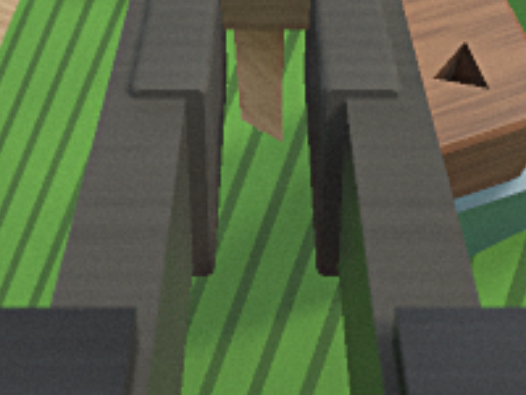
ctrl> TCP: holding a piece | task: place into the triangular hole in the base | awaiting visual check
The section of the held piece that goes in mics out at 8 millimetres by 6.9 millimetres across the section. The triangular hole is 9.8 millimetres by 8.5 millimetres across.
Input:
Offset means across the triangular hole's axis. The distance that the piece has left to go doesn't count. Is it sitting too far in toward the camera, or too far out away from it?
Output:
Too far in toward the camera
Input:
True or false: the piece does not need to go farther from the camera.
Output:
False
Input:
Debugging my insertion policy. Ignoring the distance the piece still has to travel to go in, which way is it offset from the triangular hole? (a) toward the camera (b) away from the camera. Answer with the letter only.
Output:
a
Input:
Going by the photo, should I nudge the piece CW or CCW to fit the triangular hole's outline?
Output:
Nudge it 18° CCW.
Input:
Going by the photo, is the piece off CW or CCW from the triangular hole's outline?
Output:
It's off 18° CW.
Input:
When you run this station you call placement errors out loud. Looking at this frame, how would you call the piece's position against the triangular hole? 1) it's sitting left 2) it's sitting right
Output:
1
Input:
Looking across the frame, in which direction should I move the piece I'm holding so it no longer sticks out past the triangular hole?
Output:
To the right.
